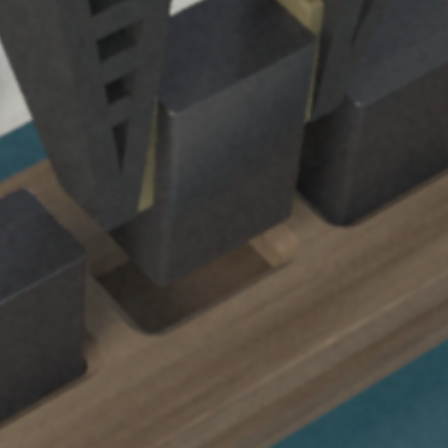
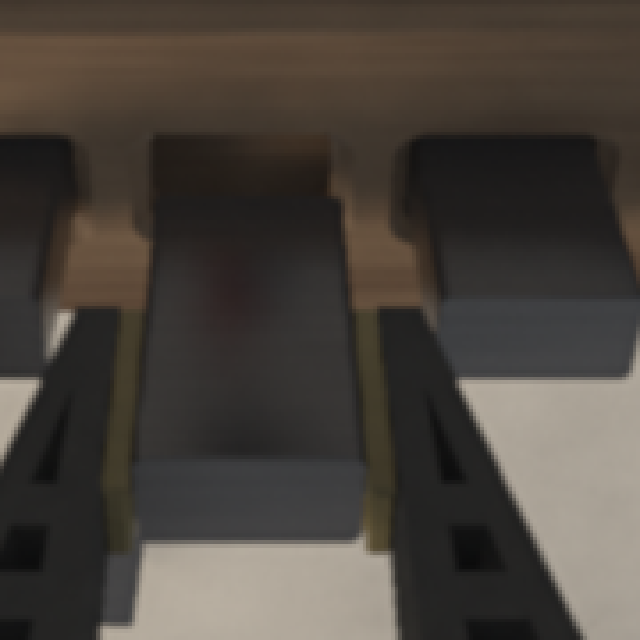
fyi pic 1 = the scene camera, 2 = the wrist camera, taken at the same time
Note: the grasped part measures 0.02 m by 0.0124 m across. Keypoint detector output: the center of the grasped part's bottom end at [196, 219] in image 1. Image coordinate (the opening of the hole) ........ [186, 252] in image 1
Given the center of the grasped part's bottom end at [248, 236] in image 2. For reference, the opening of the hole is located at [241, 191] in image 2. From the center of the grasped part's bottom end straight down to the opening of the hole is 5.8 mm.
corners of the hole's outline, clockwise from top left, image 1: [82, 256], [220, 181], [289, 249], [150, 328]
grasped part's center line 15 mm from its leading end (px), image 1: [204, 131]
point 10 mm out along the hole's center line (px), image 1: [191, 197]
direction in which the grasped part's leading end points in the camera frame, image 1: [-0.02, 0.58, 0.81]
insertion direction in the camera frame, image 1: [-0.02, 0.58, 0.81]
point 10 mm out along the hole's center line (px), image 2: [240, 265]
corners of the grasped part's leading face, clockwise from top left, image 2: [153, 194], [344, 194], [340, 275], [157, 275]
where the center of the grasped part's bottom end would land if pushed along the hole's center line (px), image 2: [248, 193]
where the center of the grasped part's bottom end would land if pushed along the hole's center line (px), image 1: [194, 251]

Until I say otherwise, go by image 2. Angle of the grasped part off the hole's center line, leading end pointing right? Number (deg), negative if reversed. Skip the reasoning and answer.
0

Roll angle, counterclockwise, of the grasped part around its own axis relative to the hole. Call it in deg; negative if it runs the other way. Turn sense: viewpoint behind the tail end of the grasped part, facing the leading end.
0

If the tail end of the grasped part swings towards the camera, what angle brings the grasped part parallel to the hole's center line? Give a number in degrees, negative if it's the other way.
0
